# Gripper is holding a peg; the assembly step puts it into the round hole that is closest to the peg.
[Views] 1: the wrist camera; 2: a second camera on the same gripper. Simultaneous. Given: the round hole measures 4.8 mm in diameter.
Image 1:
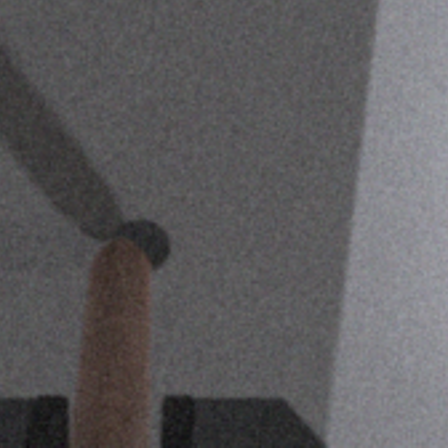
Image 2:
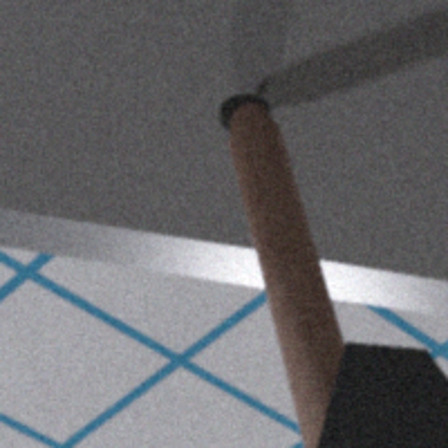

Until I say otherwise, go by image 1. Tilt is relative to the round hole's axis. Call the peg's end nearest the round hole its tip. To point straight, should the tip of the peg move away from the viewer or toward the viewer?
toward

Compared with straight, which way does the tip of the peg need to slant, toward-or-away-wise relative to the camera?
Toward the camera

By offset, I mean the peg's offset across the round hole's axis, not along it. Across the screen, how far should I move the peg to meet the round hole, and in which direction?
1.4 mm to the right

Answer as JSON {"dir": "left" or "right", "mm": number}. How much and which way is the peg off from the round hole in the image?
{"dir": "left", "mm": 1.4}

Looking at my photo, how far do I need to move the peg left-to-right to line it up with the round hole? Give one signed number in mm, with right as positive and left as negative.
+1.4 mm
